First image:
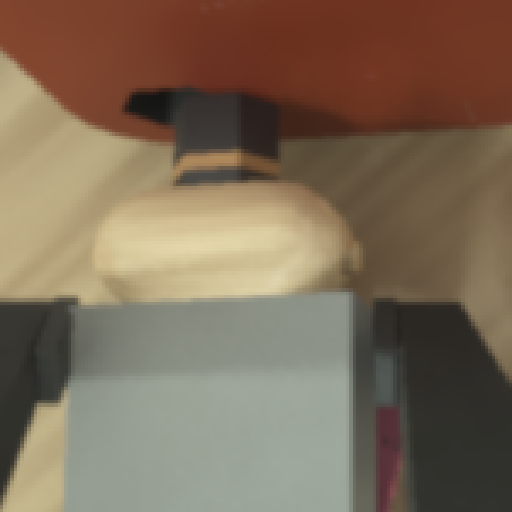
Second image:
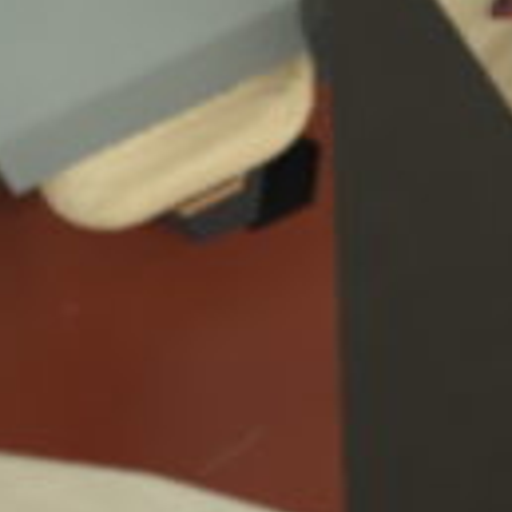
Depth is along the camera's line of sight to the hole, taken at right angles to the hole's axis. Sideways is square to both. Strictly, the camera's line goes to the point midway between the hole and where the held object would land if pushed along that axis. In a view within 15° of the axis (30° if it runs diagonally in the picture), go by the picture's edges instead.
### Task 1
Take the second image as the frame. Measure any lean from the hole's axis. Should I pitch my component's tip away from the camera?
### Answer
Yes.
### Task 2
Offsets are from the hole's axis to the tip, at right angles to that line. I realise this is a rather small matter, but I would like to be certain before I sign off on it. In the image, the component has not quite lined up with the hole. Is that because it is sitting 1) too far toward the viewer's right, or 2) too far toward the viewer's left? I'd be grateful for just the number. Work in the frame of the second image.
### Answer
2
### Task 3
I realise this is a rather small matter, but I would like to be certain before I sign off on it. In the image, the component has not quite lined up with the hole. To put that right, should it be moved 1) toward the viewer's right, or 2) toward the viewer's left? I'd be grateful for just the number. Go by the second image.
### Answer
1
